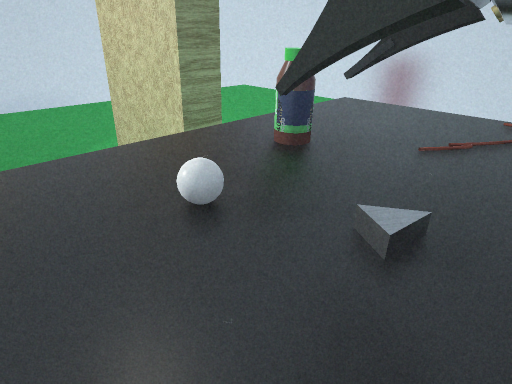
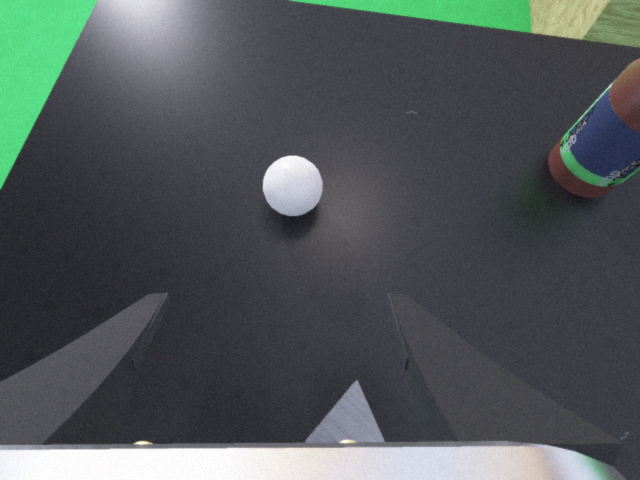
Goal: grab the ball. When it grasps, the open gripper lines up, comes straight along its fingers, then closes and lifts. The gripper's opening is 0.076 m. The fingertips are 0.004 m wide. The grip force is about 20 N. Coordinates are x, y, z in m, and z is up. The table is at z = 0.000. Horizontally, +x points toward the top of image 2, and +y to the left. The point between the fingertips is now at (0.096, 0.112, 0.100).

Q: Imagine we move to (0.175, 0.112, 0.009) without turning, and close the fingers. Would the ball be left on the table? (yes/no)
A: yes

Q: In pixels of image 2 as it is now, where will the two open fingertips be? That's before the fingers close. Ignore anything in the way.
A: (231, 210) and (354, 211)

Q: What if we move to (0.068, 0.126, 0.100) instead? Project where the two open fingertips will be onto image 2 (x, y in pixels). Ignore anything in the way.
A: (115, 380) and (351, 379)

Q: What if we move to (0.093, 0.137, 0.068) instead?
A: (130, 323) and (314, 323)

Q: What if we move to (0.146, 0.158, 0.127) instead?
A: (27, 129) and (256, 132)

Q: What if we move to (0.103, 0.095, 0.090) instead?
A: (227, 286) and (427, 286)

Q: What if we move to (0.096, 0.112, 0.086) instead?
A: (180, 307) and (380, 308)

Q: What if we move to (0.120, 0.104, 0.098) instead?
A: (201, 236) and (403, 237)

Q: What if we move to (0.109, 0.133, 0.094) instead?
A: (122, 265) and (326, 266)

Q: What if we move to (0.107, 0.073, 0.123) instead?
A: (281, 243) and (521, 244)
